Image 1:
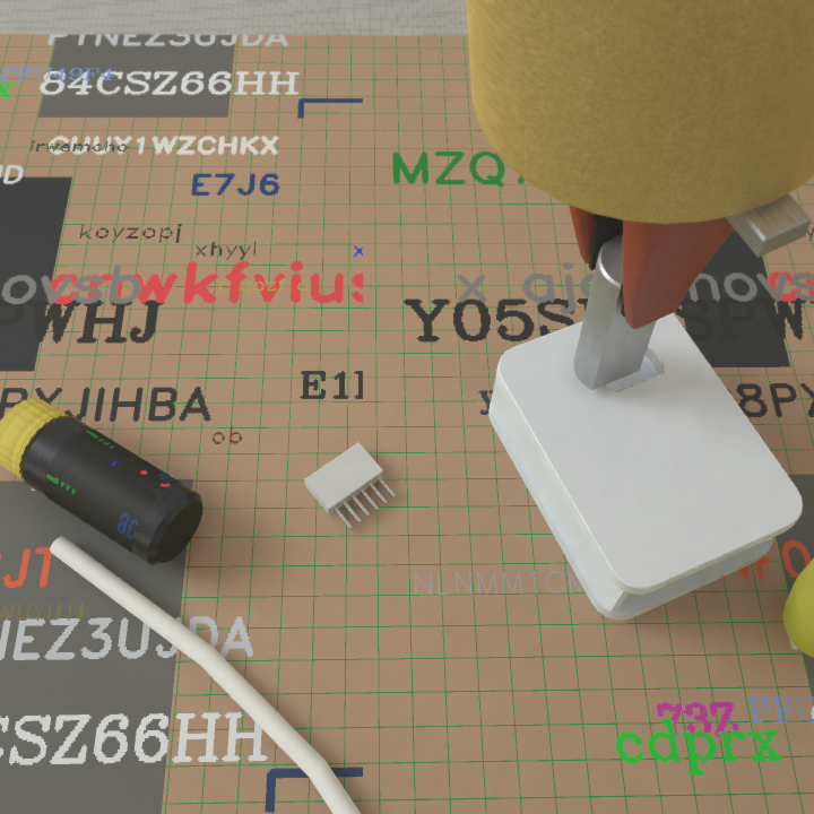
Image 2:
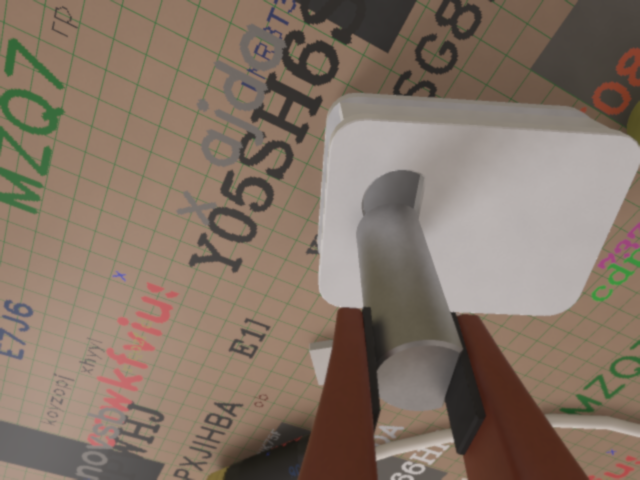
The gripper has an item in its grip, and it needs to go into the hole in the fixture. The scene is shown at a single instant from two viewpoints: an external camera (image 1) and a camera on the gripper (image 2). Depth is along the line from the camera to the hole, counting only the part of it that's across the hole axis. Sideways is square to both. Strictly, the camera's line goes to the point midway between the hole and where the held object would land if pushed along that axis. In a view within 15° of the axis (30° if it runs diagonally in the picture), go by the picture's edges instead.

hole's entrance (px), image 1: [629, 366]
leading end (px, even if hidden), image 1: [606, 367]
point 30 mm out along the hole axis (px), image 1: [653, 311]
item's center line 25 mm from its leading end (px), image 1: [619, 321]
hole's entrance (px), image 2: [399, 204]
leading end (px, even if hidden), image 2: [390, 232]
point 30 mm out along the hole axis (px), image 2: [421, 262]
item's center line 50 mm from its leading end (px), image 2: [420, 367]
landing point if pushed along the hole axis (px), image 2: [389, 228]
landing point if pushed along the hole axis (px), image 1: [604, 371]
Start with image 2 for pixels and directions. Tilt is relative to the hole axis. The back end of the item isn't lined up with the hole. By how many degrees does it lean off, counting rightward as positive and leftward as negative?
-2°
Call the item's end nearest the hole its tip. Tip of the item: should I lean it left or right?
Left.
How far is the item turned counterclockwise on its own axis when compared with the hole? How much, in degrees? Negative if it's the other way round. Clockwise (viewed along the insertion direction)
0
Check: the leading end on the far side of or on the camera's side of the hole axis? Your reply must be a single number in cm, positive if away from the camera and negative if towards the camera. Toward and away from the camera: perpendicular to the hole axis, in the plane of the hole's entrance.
0.7
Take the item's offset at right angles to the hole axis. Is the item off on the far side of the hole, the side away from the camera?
Yes
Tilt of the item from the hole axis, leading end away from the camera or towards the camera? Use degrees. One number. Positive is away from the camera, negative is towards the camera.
-1
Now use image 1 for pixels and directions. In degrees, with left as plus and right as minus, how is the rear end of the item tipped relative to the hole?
+3°
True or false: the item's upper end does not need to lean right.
false
